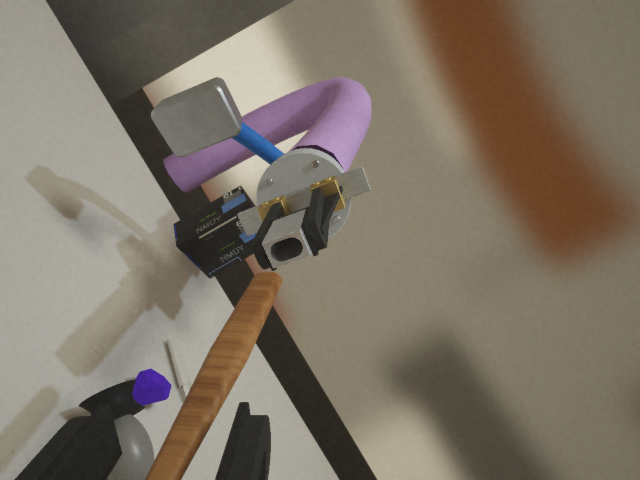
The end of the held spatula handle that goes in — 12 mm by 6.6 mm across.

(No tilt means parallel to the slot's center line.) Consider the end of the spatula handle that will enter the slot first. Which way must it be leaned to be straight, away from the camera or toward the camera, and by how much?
Away from the camera, 6°
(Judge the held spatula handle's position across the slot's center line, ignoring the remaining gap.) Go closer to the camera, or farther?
Closer.
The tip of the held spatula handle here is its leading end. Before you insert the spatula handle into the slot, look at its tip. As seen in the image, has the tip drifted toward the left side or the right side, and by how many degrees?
The right side, 4 degrees
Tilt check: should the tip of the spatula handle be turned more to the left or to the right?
left
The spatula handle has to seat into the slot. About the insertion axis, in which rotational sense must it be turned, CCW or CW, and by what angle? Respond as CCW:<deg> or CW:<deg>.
CCW:19
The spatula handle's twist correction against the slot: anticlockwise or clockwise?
The twist correction is anticlockwise.
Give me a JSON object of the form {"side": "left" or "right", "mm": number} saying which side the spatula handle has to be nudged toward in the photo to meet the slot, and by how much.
{"side": "right", "mm": 2.8}
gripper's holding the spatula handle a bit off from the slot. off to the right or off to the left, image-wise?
to the left
